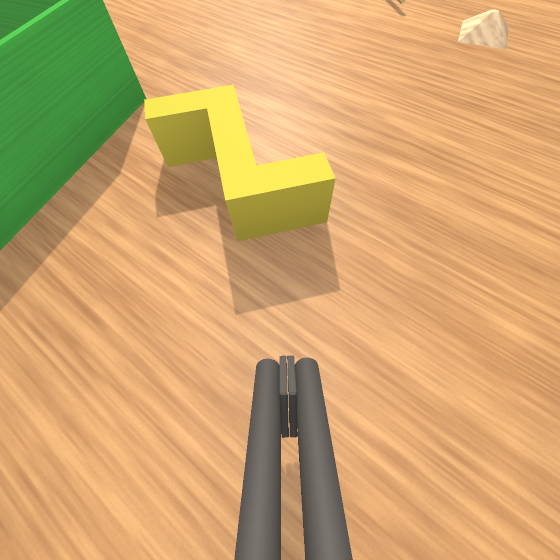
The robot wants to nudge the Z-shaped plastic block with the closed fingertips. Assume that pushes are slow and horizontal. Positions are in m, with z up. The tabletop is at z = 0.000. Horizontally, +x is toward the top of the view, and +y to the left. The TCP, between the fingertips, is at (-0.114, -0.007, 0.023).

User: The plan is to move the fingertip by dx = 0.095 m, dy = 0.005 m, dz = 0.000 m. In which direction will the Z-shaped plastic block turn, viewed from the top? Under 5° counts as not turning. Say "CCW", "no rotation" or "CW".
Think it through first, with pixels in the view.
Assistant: The push goes from (287, 376) to (275, 172).
In the view, it goes mostly up.
The center of mass is at (235, 160). Projected to the push's height, it's at (232, 149).
The push's line passes right of the center of mass.
Pushing up, right of the center of mass, turns it counterclockwise.
Answer: CCW

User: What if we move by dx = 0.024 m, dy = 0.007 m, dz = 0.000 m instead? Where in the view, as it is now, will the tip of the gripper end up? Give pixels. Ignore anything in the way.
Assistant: (267, 309)

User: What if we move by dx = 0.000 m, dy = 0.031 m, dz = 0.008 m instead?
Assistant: (188, 372)

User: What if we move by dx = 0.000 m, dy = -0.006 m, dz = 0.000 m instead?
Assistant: (305, 376)

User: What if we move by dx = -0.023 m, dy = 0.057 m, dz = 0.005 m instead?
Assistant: (94, 455)
